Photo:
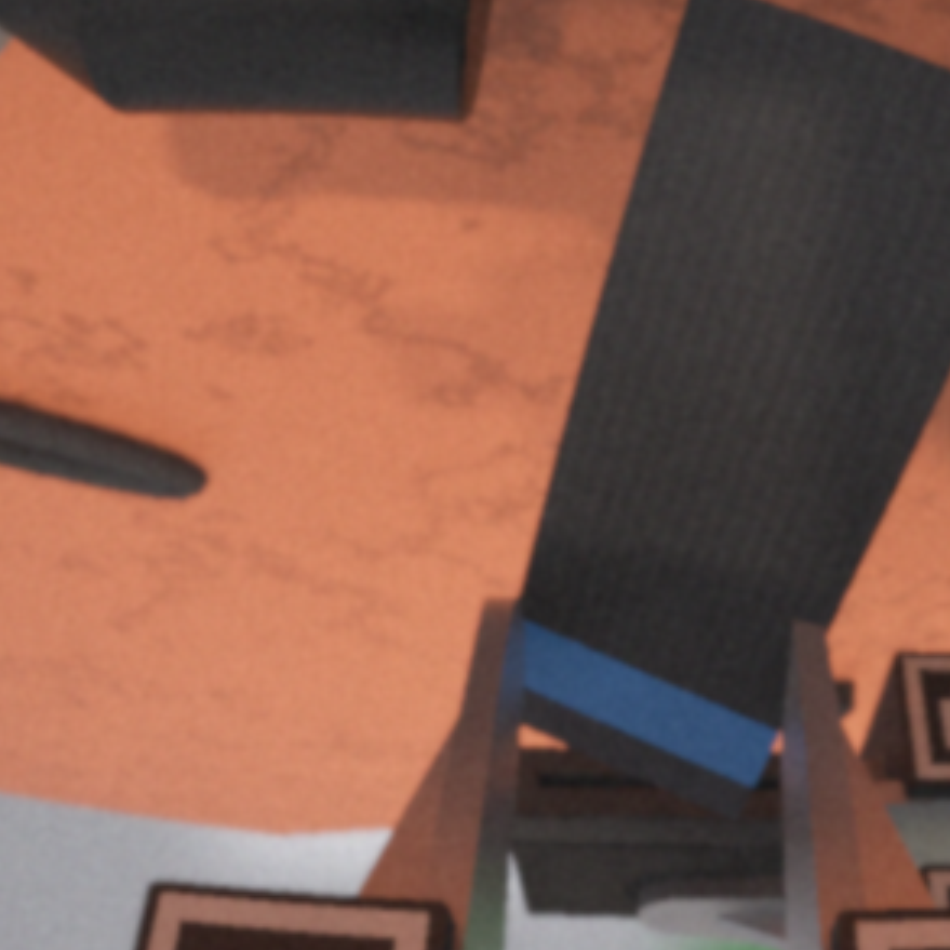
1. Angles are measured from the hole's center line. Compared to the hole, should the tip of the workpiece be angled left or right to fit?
Right.
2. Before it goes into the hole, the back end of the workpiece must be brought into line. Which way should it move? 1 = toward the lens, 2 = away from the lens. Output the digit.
1
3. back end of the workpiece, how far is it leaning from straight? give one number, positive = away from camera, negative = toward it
+13°
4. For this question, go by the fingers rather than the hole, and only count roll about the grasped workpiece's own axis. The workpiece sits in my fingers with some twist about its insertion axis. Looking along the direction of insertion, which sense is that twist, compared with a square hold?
Clockwise
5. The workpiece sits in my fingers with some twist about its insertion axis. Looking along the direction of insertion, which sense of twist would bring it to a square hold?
Counterclockwise
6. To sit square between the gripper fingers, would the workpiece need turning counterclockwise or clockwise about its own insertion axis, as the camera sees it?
Counterclockwise
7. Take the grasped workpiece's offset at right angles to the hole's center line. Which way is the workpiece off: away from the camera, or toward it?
toward
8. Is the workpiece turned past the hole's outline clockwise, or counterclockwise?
clockwise
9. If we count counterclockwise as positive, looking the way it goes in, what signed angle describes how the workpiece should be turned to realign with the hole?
19°
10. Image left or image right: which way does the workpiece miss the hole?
Image left
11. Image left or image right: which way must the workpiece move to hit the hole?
Image right
